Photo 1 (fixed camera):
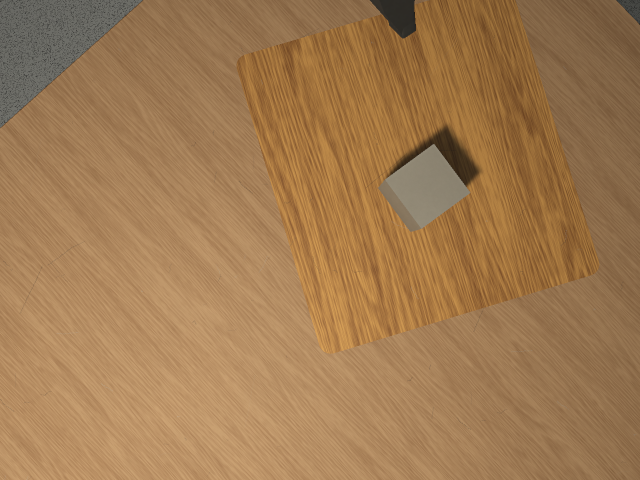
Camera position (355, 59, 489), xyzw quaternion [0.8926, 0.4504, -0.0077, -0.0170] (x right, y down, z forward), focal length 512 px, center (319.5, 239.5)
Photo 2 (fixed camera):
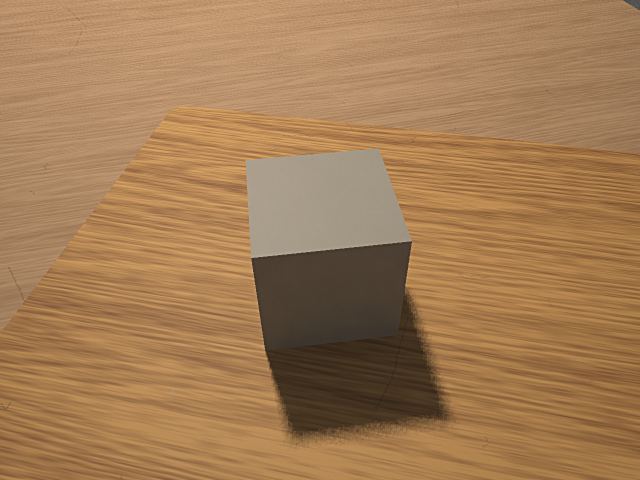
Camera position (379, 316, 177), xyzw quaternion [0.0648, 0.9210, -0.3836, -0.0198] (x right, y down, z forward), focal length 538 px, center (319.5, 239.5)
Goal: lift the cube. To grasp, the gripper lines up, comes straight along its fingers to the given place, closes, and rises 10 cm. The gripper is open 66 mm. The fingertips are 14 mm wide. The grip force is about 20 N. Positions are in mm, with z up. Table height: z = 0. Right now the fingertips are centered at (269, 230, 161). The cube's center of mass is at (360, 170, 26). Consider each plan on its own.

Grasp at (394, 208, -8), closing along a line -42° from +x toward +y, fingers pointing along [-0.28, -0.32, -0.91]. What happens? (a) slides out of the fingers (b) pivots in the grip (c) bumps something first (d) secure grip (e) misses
c

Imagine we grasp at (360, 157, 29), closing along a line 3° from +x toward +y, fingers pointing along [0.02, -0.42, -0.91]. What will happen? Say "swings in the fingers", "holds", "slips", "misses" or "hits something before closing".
holds

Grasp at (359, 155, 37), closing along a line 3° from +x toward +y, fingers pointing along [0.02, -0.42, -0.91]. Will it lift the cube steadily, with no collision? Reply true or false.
true

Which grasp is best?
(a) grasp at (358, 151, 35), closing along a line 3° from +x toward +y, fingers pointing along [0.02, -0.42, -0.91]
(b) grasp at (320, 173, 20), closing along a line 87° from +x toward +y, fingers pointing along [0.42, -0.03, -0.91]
(a)
